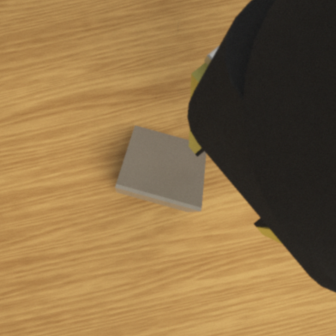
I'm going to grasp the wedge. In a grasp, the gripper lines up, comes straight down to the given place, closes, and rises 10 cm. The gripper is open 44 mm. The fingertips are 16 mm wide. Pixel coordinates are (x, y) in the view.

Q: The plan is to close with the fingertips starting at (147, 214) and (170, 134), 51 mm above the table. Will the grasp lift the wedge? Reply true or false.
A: false
